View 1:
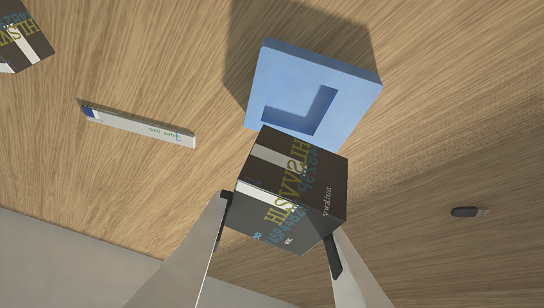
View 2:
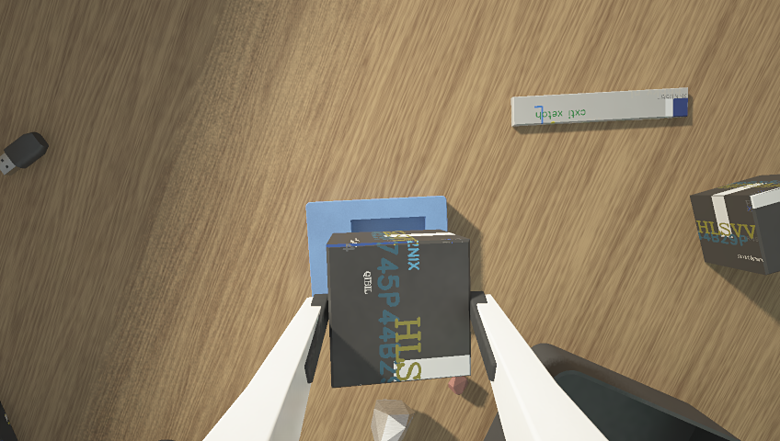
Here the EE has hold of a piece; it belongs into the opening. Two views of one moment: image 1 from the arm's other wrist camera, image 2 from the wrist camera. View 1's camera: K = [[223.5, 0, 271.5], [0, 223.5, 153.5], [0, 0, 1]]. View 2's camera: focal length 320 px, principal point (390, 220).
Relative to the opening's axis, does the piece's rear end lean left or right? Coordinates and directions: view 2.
Right
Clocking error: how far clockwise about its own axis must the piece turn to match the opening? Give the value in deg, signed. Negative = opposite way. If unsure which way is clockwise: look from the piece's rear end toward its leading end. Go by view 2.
-1
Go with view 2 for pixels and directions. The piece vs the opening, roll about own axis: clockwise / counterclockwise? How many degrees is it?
Clockwise, 1°
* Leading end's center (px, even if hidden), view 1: (290, 167)
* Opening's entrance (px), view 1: (296, 106)
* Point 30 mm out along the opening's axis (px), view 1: (294, 130)
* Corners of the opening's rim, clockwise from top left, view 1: (275, 69), (338, 89), (312, 136), (260, 120)
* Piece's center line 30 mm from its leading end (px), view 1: (279, 208)
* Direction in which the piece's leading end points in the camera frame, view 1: [0.26, -0.68, 0.69]
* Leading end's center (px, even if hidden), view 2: (388, 283)
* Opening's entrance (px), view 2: (389, 255)
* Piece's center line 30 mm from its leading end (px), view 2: (397, 304)
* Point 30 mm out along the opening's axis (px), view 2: (388, 264)
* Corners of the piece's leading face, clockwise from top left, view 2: (335, 235), (437, 231), (439, 329), (338, 337)
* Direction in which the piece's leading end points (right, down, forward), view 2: [-0.12, -0.06, 0.99]
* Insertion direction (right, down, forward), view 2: [0.02, -0.08, 1.00]
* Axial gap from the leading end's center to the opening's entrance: 66.8 mm
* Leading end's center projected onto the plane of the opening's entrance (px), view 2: (390, 256)
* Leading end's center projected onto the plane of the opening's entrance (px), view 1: (295, 105)
